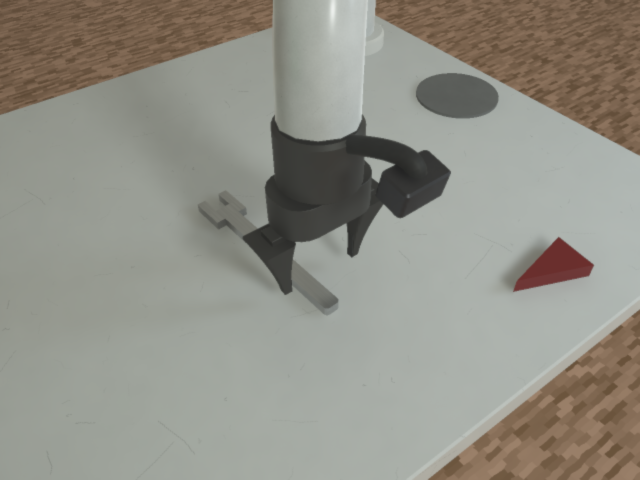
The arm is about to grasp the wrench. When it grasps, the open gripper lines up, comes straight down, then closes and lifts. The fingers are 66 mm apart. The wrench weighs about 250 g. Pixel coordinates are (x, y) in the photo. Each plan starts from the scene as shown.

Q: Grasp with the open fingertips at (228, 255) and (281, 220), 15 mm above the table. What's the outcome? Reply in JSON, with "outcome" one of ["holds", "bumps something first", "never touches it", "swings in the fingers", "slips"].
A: {"outcome": "never touches it"}

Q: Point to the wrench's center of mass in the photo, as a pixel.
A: (261, 244)

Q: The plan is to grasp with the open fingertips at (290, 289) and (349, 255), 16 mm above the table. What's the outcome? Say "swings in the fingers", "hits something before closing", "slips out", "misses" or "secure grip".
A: misses
